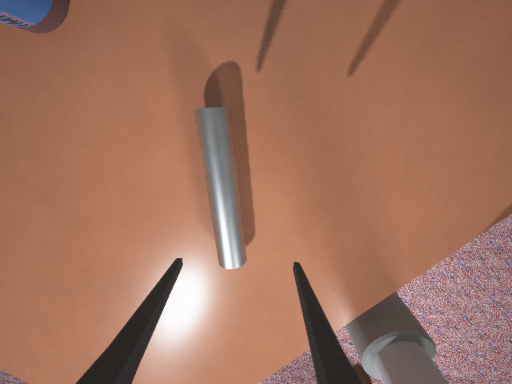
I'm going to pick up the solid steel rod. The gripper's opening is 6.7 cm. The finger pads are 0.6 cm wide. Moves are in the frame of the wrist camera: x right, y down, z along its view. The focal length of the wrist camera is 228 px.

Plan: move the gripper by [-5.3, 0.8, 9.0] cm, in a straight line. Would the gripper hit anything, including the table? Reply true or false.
true

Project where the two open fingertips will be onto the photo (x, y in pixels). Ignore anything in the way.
[158, 242] and [226, 245]

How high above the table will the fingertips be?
1.4 cm

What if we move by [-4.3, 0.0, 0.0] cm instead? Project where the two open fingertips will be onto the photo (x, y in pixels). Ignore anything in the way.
[110, 261] and [222, 265]

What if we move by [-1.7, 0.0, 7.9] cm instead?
[191, 236] and [262, 238]

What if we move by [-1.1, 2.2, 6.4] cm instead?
[192, 263] and [268, 266]

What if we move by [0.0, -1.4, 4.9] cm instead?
[201, 226] and [283, 229]
